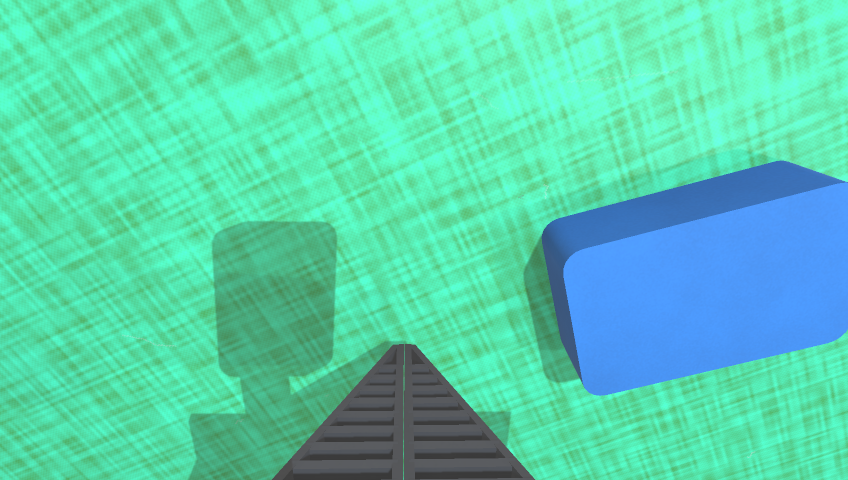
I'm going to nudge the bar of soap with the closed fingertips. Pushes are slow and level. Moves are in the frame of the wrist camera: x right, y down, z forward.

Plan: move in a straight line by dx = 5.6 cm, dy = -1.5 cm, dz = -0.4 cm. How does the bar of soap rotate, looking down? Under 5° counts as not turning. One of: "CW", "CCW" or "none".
none
